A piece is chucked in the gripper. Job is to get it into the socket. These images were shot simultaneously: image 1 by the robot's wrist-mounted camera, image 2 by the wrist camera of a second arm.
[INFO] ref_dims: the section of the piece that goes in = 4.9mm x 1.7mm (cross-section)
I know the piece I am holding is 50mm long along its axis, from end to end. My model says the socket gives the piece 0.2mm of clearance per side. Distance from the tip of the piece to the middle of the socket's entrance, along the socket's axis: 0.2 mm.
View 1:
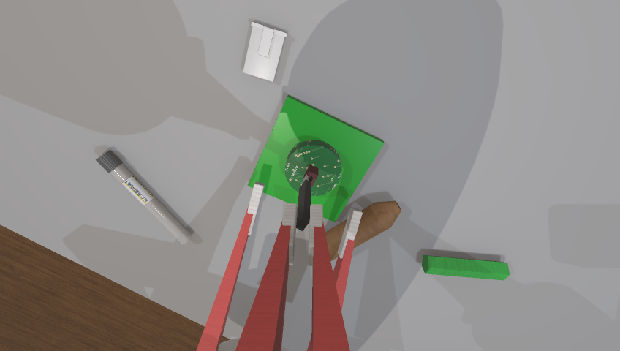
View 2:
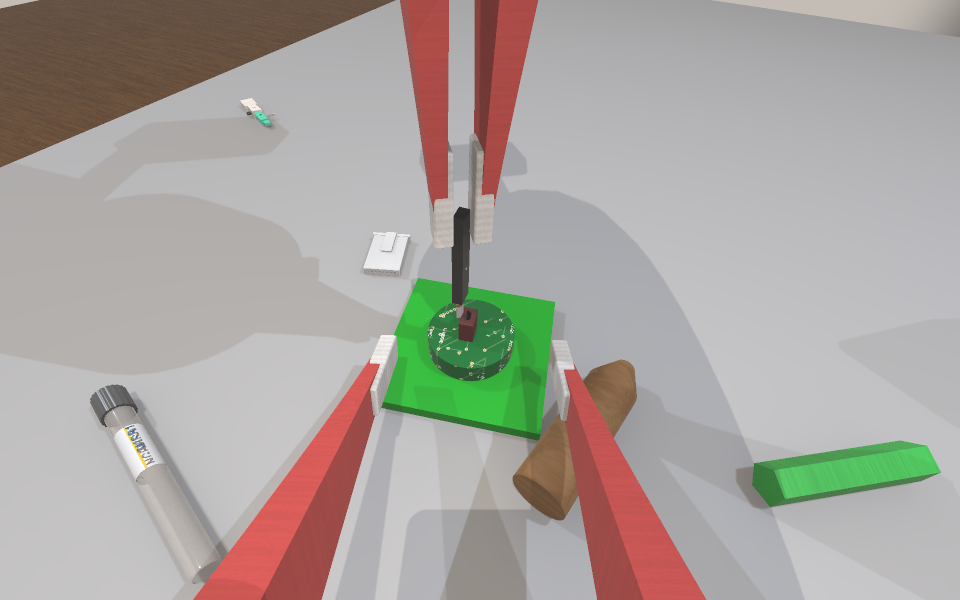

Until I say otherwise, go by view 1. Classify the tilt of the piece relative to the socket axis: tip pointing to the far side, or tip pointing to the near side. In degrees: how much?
0°
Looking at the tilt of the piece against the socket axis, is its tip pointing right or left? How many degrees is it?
0°
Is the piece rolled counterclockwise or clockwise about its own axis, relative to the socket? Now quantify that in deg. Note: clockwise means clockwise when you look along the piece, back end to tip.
7° clockwise
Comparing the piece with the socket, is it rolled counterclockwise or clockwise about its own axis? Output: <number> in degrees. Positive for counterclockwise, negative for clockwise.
-7
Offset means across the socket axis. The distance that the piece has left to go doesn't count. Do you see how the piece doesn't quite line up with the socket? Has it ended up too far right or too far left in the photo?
It's ended up too far left.
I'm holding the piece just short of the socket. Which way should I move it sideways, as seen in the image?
Right.
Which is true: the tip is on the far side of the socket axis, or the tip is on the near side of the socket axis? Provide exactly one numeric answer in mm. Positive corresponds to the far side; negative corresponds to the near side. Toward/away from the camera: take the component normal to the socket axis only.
-1.3
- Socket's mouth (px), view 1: [310, 179]
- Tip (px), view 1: [305, 177]
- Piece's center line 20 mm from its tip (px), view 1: [304, 193]
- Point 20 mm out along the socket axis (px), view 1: [310, 196]
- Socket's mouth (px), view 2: [468, 315]
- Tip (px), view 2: [460, 314]
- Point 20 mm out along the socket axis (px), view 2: [469, 281]
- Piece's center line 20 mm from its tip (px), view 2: [460, 279]
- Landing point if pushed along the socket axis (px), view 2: [460, 314]
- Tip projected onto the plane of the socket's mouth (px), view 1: [305, 177]
